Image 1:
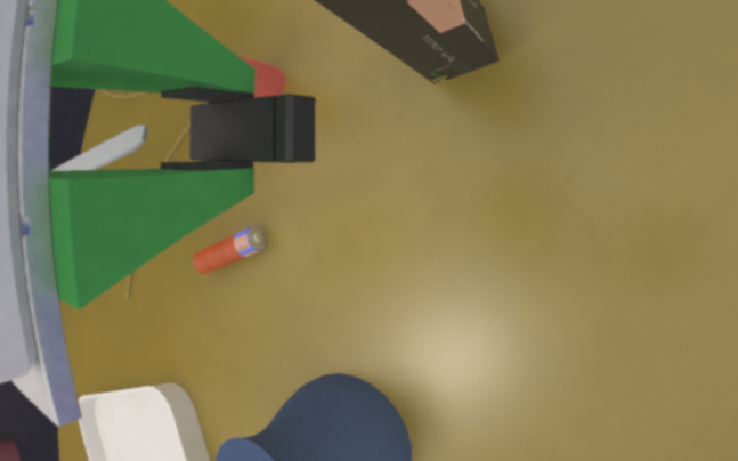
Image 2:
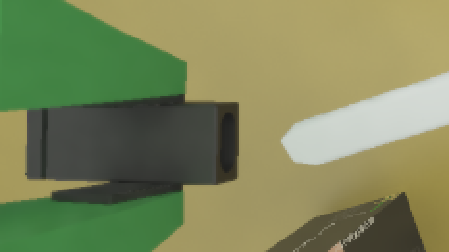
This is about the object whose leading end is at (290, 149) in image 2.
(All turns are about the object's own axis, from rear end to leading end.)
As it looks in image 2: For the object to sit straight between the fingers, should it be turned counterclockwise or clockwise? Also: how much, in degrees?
clockwise, 29 degrees
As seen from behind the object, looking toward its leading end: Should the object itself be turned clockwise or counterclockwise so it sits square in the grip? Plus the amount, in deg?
clockwise, 29 degrees
